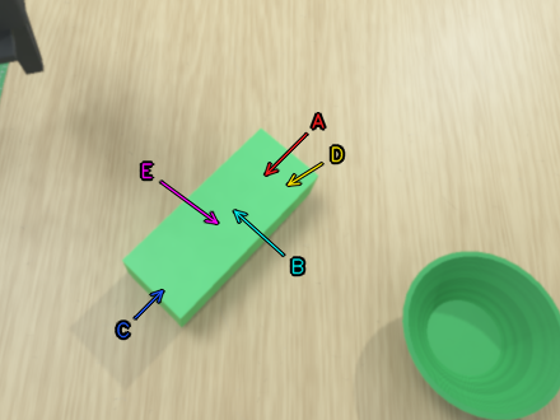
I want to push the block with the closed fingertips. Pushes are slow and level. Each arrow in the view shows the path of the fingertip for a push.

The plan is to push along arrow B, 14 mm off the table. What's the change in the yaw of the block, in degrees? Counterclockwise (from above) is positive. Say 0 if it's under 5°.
24
